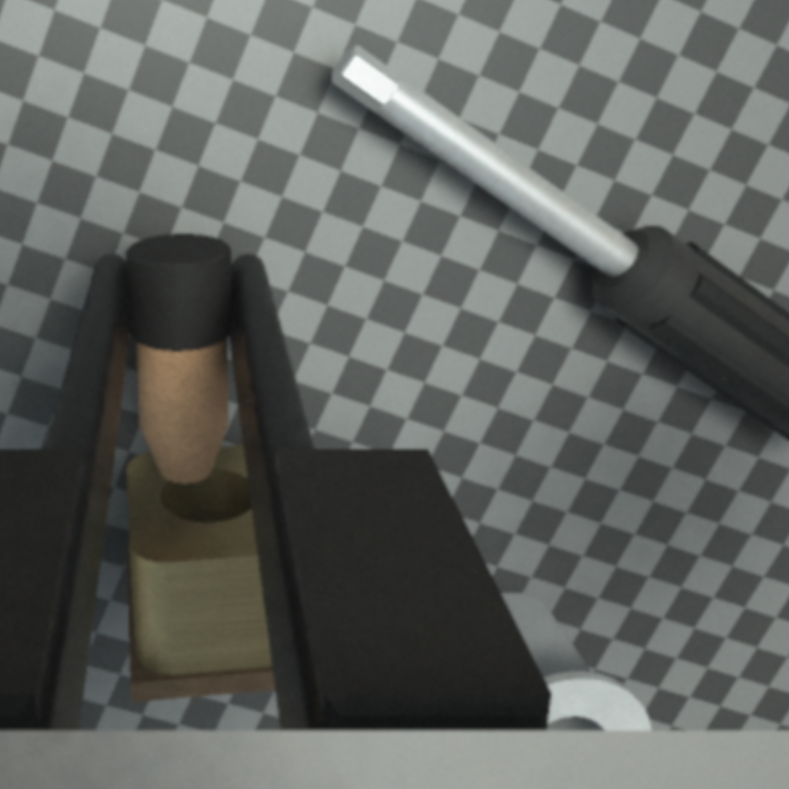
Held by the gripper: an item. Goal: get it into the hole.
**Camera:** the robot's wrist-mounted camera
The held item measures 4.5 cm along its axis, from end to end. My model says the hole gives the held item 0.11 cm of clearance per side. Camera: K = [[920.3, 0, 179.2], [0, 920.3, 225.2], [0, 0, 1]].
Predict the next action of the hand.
Move the item 4.4 mm right. Then slide it straight in.
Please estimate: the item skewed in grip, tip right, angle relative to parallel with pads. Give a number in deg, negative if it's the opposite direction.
1.9
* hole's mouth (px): (209, 494)
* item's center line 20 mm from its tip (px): (182, 373)
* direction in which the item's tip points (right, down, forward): [0.03, 0.96, 0.28]
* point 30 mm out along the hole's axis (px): (204, 352)
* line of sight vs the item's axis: 59.2°
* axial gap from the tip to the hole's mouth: 6.2 mm
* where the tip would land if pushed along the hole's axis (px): (186, 497)
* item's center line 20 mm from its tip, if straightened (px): (182, 373)
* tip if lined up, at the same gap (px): (208, 466)
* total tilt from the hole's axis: 0.4°
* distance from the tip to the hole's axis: 4.4 mm
